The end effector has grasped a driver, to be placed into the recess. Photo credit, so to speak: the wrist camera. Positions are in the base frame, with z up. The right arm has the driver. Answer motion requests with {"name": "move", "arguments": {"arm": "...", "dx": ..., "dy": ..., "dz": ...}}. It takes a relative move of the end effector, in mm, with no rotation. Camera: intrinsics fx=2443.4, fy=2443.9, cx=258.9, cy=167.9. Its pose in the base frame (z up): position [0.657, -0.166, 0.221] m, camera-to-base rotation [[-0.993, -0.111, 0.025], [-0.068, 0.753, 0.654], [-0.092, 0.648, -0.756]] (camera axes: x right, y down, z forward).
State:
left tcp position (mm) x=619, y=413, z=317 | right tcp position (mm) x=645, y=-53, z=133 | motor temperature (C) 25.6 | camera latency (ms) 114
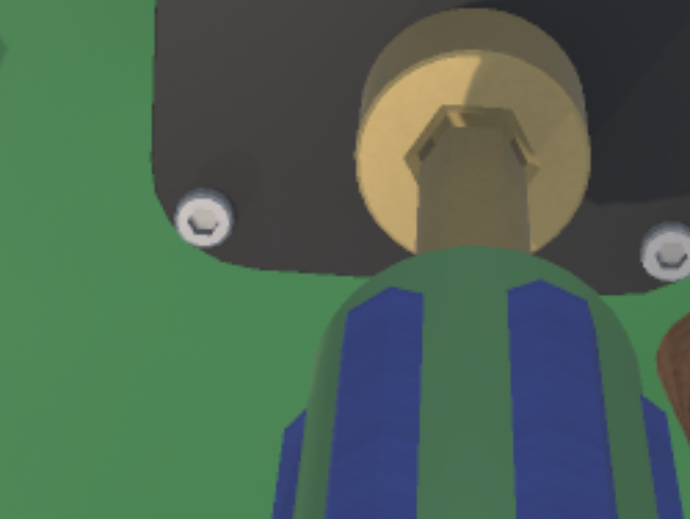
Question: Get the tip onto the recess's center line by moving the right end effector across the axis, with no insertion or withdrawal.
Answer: {"name": "move", "arguments": {"arm": "right", "dx": 0, "dy": 0, "dz": 0}}
